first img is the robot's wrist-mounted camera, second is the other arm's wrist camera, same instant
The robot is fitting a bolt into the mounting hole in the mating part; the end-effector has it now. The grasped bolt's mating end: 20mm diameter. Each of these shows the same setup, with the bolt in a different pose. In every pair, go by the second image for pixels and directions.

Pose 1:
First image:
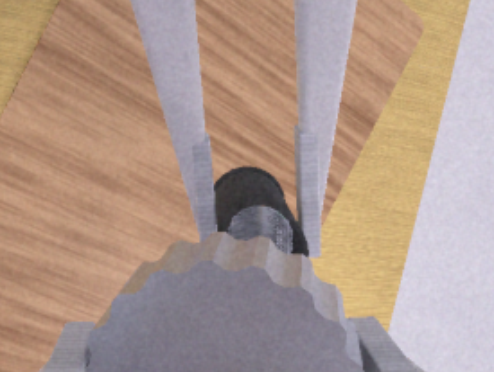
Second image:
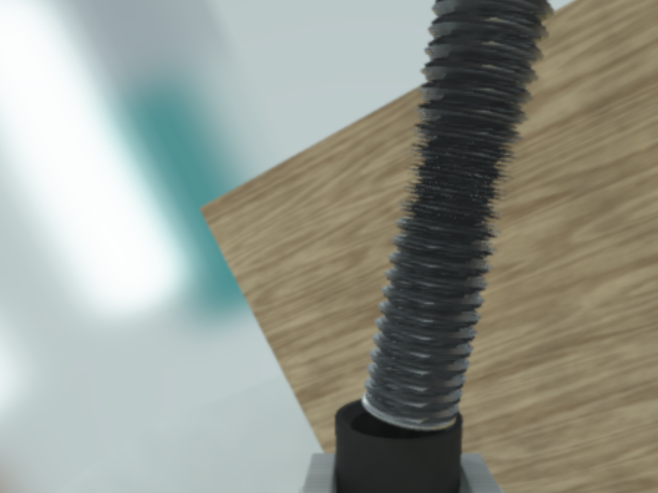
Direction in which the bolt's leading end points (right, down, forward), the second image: [-0.17, 0.94, 0.31]

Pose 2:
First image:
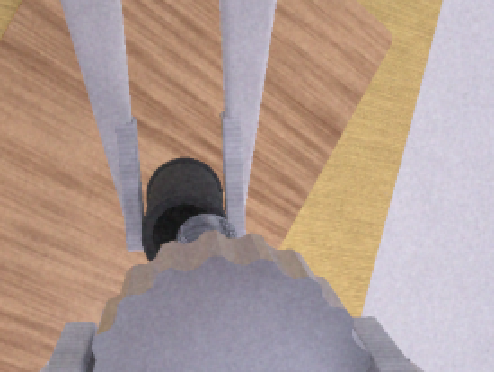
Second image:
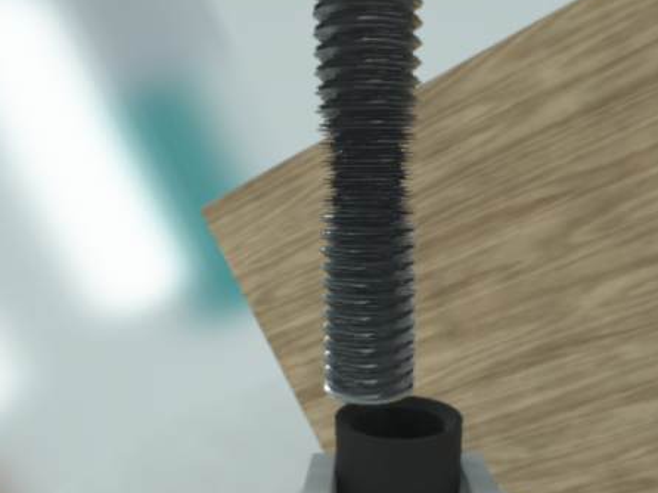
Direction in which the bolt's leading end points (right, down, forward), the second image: [0.01, 0.95, 0.31]

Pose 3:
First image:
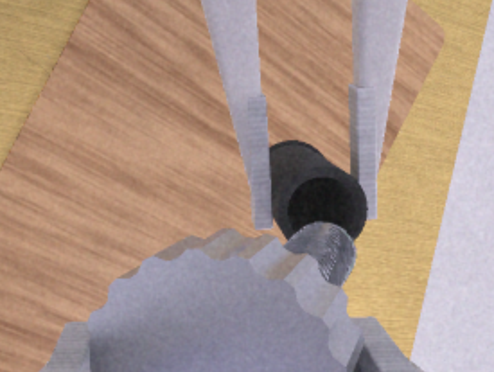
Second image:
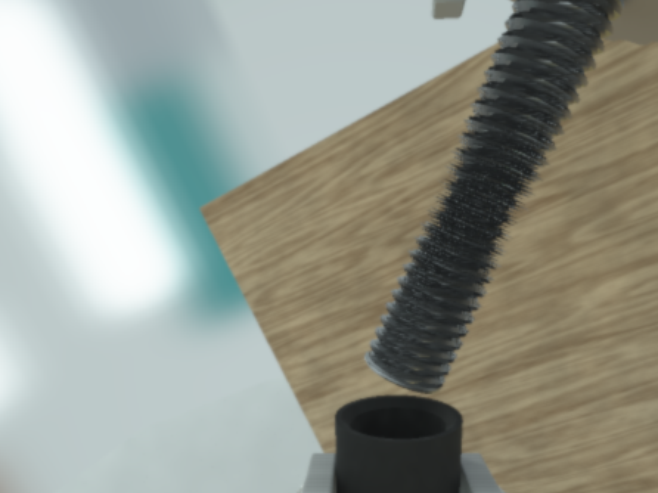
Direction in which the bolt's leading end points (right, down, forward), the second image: [-0.37, 0.88, 0.30]

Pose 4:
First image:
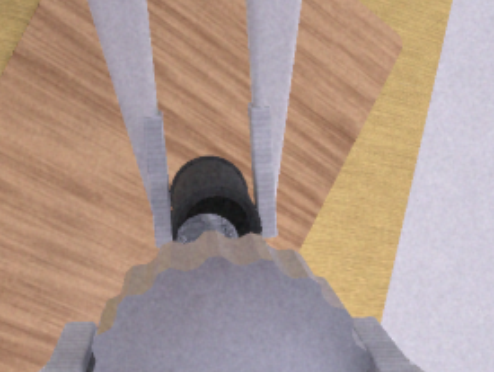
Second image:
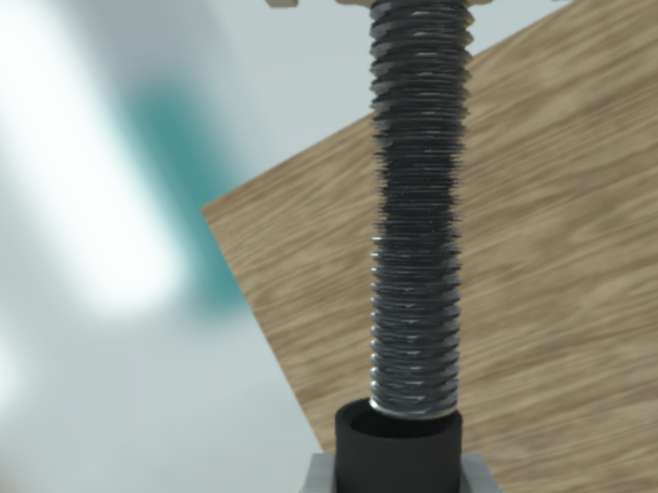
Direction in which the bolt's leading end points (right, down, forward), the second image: [0.00, 0.96, 0.27]

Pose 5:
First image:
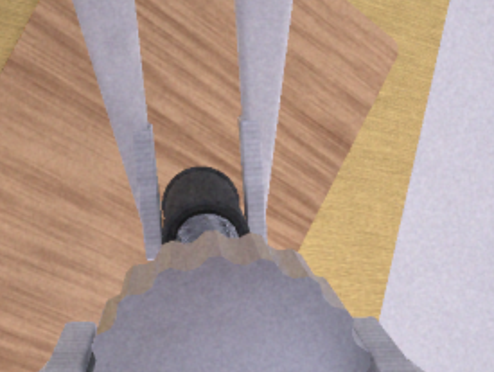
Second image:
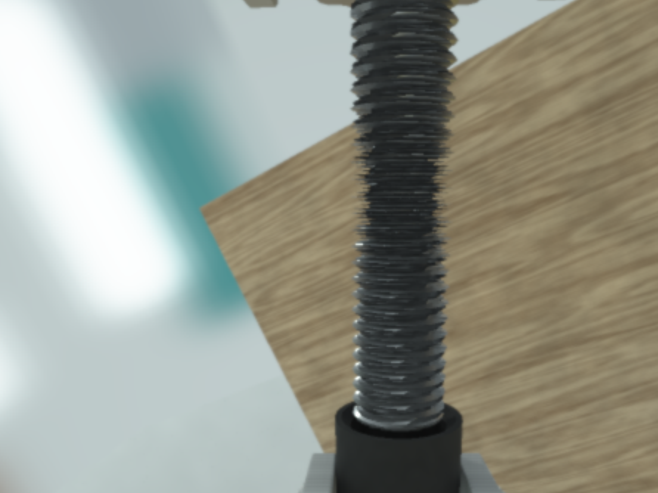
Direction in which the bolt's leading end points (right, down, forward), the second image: [0.00, 0.96, 0.27]
